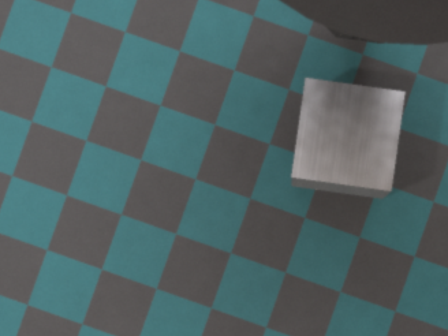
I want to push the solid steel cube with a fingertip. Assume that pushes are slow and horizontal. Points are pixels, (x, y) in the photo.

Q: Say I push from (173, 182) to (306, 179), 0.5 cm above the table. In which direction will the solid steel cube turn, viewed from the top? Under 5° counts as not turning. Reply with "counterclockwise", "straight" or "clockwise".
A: counterclockwise
